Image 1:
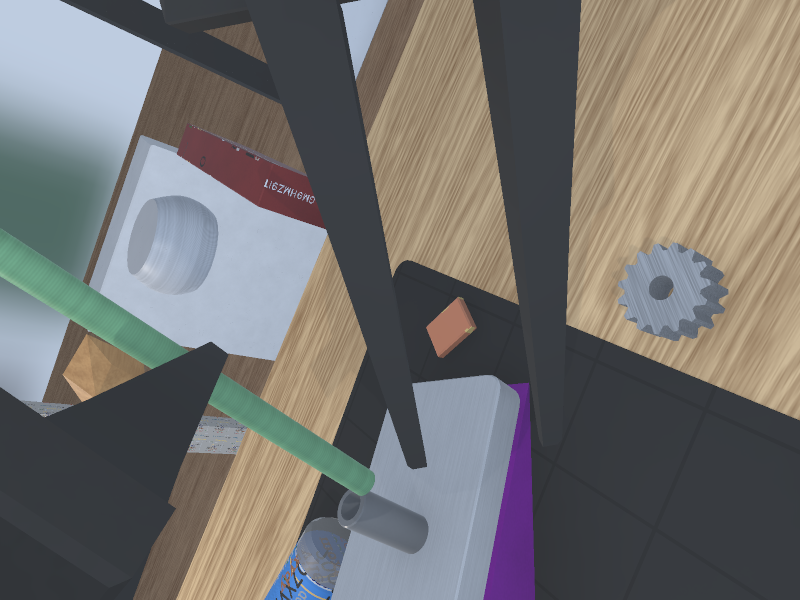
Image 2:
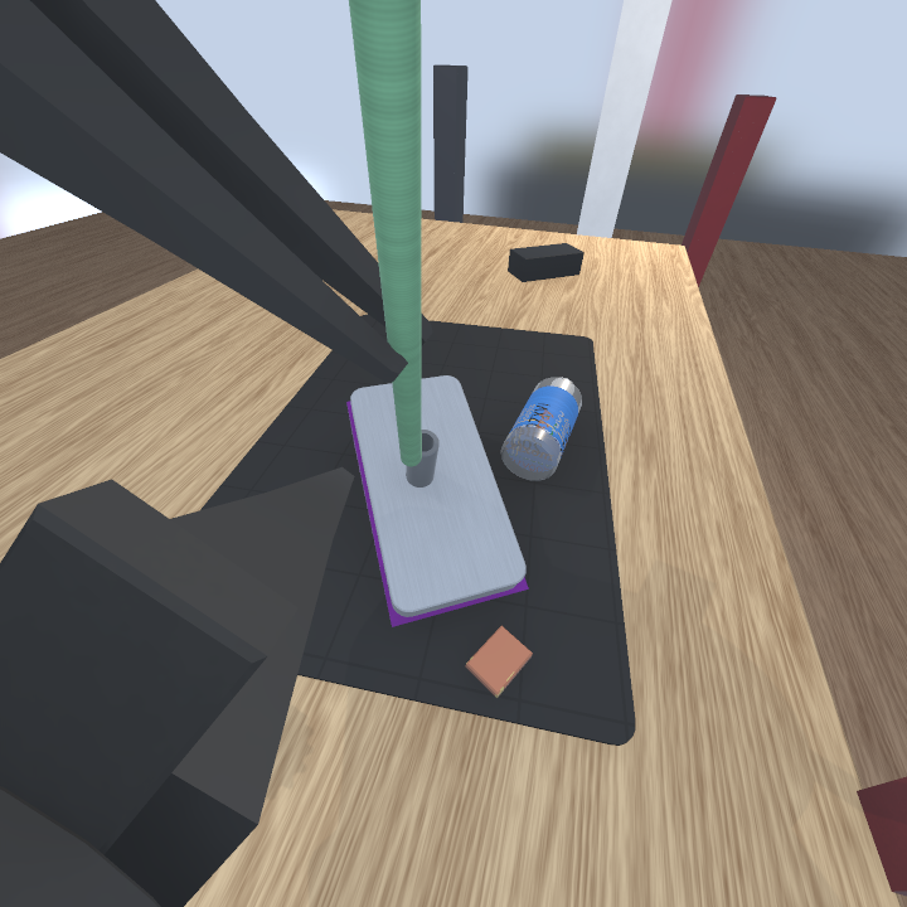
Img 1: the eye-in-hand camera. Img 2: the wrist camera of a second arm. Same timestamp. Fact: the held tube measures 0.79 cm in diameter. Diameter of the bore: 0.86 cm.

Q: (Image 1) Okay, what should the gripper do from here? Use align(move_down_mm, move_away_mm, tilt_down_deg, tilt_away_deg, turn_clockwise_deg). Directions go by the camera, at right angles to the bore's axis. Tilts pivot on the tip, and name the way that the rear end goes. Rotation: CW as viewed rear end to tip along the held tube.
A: align(7.8, 5.0, 5, 3, 0)

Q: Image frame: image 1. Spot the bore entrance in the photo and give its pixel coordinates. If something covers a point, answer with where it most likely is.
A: (350, 506)

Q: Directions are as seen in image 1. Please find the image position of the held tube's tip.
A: (365, 482)

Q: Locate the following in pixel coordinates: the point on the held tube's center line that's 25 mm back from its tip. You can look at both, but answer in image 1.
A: (306, 445)

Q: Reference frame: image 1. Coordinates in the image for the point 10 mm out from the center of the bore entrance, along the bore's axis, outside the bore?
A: (325, 495)

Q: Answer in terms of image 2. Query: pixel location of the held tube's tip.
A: (411, 456)

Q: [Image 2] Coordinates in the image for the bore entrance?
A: (423, 442)

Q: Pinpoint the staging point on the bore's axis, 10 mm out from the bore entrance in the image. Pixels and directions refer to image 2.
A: (424, 428)

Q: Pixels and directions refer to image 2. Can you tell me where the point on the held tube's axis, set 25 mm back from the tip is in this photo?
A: (409, 425)

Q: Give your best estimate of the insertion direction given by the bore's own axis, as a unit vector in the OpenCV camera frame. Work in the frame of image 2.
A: [-0.11, 0.48, 0.87]

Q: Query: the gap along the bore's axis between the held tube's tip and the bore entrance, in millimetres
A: 2.2

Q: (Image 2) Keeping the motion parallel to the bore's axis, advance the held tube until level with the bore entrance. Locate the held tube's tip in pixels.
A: (411, 459)

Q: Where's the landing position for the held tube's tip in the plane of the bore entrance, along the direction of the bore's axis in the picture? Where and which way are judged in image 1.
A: (370, 485)
